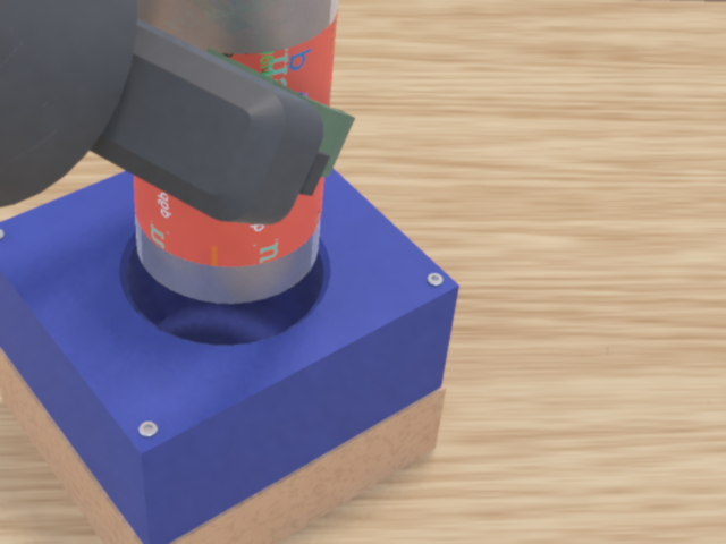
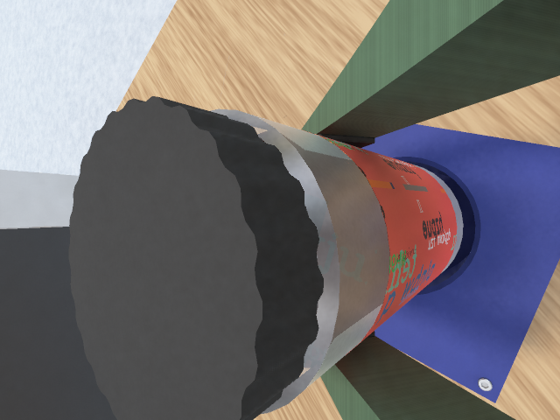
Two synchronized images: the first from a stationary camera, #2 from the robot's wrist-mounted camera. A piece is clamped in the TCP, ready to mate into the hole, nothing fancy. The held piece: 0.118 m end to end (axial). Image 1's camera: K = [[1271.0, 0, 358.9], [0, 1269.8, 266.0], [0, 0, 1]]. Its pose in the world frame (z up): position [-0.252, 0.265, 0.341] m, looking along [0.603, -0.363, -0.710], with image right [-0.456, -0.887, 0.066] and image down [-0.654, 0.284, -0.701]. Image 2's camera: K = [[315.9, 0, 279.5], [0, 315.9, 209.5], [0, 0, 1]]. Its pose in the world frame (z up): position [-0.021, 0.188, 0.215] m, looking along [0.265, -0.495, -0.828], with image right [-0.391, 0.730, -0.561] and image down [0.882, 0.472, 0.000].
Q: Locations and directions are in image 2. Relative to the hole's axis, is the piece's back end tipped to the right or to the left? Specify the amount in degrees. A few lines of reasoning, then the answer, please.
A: Leading end at (394, 224)
50 mm back along its center line: (342, 234)
If it were straight, that would be at (352, 230)
The difference has a component of 10.2 px to the left
At about 2.99 px/mm, that's 10.2 / 2.99 = 3.4 mm
Its back end leans asin(3.4 / 50) = 4° that way, so its leading end points to the right
So: 4° left
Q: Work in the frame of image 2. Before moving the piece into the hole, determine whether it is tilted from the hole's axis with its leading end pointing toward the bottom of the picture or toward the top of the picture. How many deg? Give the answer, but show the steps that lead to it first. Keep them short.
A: Leading end at (394, 224)
50 mm back along its center line: (342, 234)
If it were straight, that would be at (352, 230)
The difference has a component of 4.0 px toward the bottom of the picture
At about 3.15 px/mm, that's 4.0 / 3.15 = 1.3 mm
Its back end leans asin(1.3 / 50) = 1° that way, so its leading end points toward the top of the picture
So: 1° up
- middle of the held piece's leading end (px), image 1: (228, 246)
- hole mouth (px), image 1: (225, 266)
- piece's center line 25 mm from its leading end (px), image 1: (229, 181)
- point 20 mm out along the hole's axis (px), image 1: (225, 219)
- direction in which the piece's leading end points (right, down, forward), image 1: [-0.08, 0.75, 0.66]
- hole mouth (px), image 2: (399, 225)
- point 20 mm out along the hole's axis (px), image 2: (387, 227)
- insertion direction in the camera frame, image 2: [0.56, 0.00, 0.83]
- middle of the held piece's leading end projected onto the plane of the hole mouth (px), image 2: (399, 223)
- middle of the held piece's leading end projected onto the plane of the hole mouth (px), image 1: (228, 267)
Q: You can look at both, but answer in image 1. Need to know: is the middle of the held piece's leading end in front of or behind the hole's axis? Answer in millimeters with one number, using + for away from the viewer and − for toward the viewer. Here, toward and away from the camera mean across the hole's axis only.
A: -0.6
